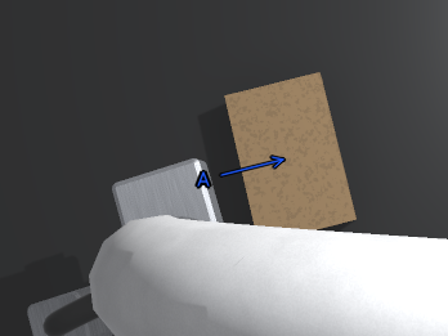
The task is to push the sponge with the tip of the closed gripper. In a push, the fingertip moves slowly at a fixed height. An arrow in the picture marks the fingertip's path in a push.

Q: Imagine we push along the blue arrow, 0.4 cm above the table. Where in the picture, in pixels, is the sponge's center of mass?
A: [291, 158]

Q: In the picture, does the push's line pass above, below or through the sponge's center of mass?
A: Through it

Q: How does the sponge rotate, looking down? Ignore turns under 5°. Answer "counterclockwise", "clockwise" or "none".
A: none
